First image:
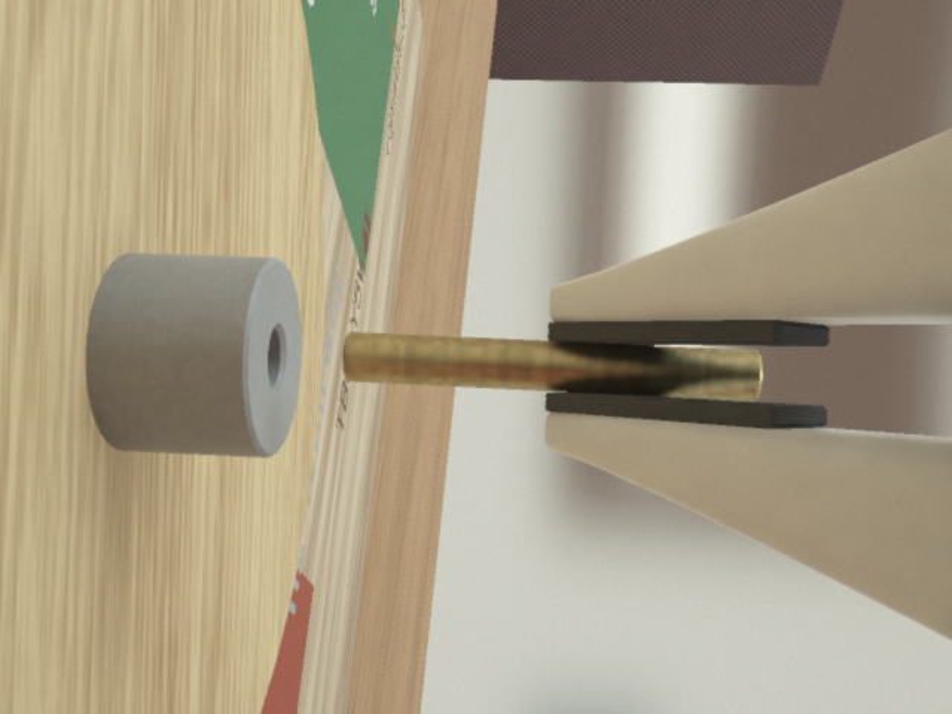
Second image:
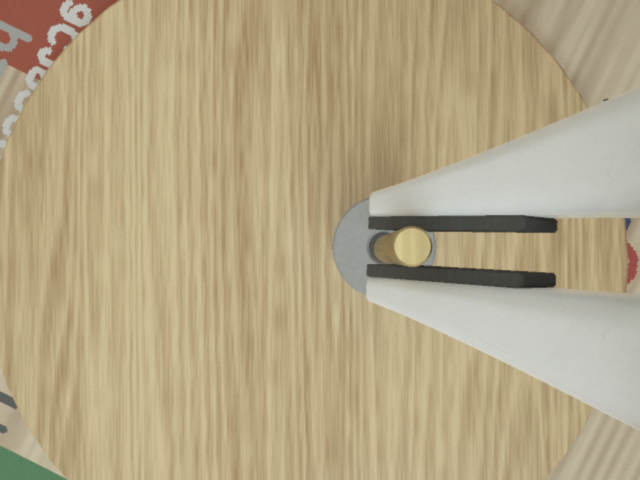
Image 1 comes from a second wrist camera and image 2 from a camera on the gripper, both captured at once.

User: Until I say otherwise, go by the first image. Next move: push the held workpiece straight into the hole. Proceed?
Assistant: Yes. It's lined up and straight, so guide it straight in.
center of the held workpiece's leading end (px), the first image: (347, 356)
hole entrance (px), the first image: (277, 357)
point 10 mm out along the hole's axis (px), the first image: (377, 361)
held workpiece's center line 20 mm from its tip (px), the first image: (550, 366)
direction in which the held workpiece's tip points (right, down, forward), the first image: [-1.00, -0.05, 0.07]
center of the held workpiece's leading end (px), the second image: (387, 248)
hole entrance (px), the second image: (384, 246)
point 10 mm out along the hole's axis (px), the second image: (388, 246)
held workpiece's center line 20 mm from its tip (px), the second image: (397, 247)
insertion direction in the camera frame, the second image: [0.01, 0.01, 1.00]
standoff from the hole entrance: 7 mm
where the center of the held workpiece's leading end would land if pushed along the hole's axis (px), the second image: (384, 249)
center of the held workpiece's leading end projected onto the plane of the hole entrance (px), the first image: (277, 353)
